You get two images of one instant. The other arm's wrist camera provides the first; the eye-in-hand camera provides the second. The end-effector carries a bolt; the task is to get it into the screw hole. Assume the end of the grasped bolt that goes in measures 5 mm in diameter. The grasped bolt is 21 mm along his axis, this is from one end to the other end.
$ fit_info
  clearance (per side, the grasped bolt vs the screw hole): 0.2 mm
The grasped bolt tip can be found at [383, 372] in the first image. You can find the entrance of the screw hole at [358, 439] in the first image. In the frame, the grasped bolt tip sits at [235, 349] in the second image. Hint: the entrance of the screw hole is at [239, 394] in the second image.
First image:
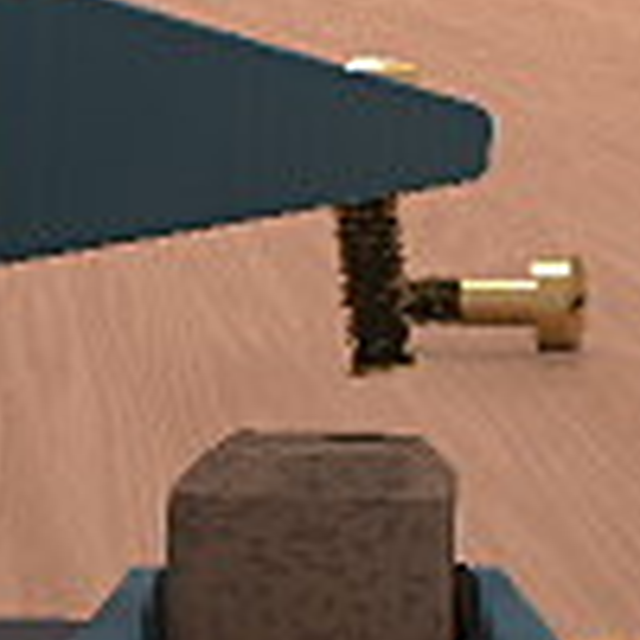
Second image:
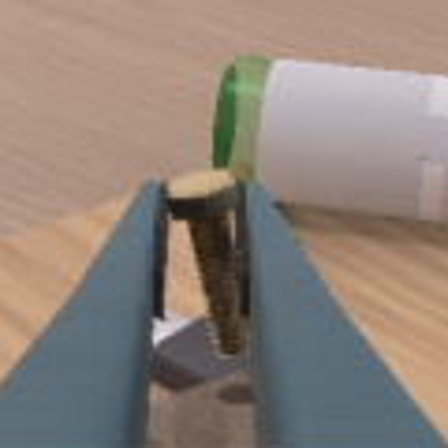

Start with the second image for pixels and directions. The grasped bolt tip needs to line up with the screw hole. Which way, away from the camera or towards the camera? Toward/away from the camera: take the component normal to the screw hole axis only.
Towards

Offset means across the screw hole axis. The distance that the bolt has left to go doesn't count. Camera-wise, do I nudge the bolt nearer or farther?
nearer

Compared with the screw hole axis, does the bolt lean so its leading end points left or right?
Right

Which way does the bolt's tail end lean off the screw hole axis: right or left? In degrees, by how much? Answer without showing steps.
Left, 9.4 degrees
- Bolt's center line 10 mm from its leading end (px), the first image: [367, 226]
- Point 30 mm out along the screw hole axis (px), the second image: [229, 141]
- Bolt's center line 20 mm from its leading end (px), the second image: [200, 187]
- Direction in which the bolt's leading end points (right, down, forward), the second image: [0.21, 0.96, 0.20]
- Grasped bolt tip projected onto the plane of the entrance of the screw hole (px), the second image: [237, 384]
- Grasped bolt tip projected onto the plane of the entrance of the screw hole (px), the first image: [382, 436]
